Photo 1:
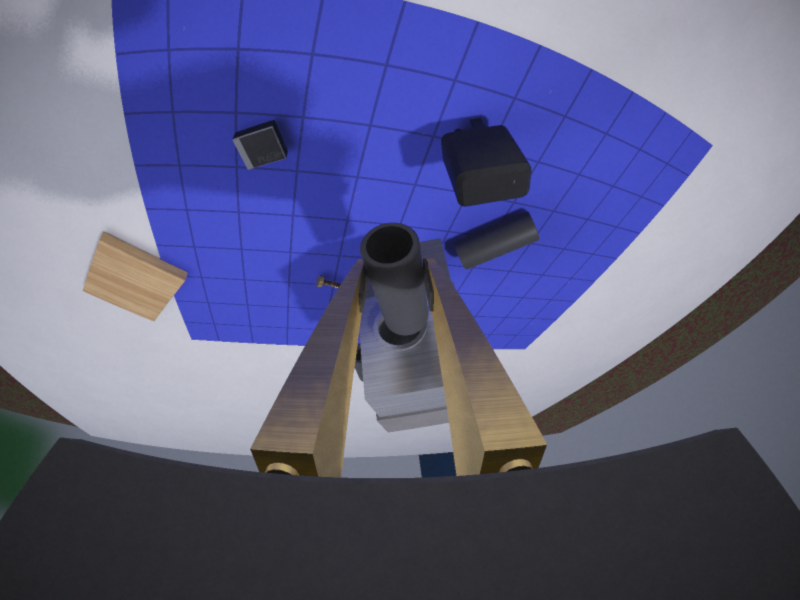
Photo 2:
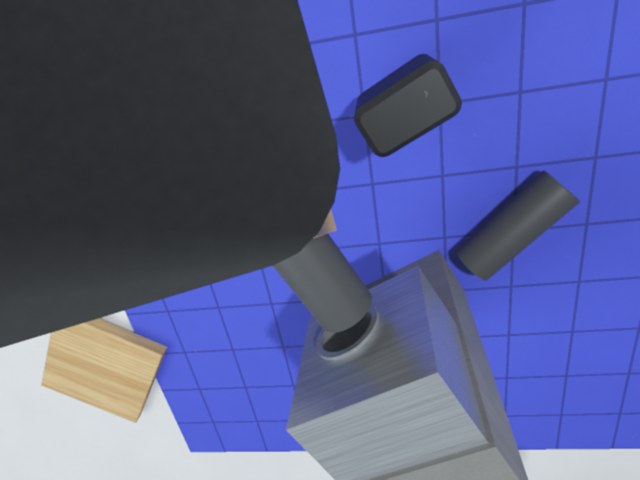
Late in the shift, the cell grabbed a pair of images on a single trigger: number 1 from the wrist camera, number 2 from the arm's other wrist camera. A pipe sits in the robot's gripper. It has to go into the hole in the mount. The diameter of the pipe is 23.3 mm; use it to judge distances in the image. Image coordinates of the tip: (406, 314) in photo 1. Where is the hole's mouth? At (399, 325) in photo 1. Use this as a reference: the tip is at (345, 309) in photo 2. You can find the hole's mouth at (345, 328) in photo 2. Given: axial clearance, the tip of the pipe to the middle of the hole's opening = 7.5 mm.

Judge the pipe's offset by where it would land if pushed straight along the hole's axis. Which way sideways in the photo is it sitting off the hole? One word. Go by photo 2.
right
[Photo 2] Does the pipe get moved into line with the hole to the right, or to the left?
left
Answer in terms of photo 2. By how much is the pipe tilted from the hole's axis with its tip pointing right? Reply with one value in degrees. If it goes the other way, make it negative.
-0.2
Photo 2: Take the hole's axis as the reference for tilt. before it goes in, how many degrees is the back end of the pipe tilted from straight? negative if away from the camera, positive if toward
+4.3°
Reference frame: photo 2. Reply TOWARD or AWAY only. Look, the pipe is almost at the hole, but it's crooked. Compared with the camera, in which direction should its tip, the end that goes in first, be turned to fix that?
TOWARD
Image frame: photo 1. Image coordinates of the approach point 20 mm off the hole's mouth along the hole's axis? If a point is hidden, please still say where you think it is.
(392, 305)
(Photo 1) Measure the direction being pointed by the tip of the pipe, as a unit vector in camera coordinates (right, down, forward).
[0.14, 0.49, 0.86]
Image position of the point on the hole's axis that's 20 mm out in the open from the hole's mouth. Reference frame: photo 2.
(317, 292)
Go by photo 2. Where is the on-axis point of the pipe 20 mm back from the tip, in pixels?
(318, 273)
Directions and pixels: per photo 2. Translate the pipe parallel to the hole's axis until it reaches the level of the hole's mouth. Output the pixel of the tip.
(356, 322)
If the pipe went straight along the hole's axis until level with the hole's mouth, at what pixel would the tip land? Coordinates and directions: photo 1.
(408, 321)
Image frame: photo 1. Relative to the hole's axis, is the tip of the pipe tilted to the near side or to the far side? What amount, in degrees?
4.0° to the far side
